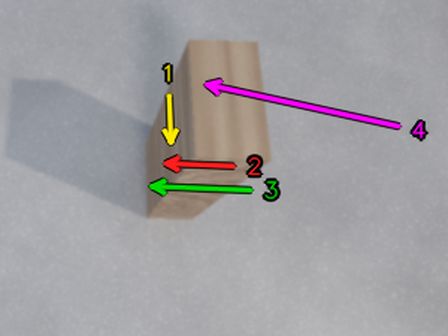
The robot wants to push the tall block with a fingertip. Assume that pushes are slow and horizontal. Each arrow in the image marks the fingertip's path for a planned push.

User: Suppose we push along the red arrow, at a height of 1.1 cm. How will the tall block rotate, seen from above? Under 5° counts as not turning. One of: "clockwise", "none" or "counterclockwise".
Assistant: counterclockwise
